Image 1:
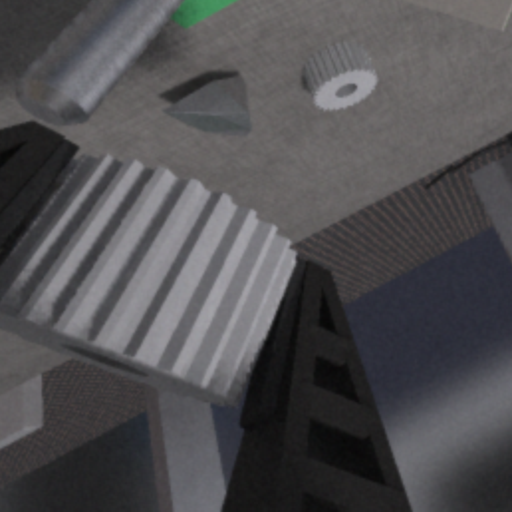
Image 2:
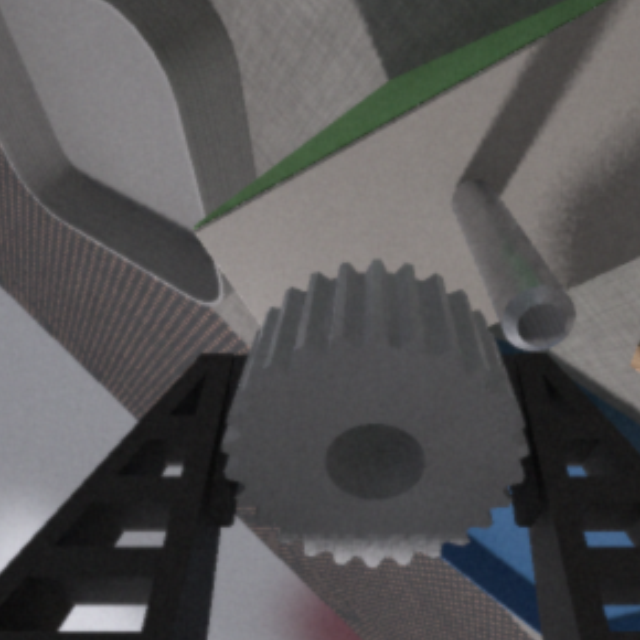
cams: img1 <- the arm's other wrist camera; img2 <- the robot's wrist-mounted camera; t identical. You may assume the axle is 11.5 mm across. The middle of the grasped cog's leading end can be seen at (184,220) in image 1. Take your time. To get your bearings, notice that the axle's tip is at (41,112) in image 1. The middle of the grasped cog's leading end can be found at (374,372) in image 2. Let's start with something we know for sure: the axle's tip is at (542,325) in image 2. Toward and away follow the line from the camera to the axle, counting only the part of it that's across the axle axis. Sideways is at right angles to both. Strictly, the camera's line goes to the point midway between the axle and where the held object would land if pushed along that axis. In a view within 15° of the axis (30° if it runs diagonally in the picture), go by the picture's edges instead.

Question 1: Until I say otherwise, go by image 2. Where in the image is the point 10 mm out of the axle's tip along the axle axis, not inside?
(560,359)

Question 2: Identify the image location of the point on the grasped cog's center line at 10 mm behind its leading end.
(374,415)

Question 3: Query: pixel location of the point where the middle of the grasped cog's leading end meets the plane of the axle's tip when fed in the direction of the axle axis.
(374,352)

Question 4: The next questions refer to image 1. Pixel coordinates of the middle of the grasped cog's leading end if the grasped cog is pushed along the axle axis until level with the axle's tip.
(204,185)

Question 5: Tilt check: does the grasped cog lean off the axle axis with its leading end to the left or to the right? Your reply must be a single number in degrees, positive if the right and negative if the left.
0

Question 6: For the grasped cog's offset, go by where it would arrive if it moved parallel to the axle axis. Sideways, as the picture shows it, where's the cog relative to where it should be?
Too far right

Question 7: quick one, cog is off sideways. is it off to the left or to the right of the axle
to the right

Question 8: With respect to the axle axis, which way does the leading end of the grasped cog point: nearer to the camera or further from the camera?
Further

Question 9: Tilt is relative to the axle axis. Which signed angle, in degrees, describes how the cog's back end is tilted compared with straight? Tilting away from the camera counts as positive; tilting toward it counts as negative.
-2°
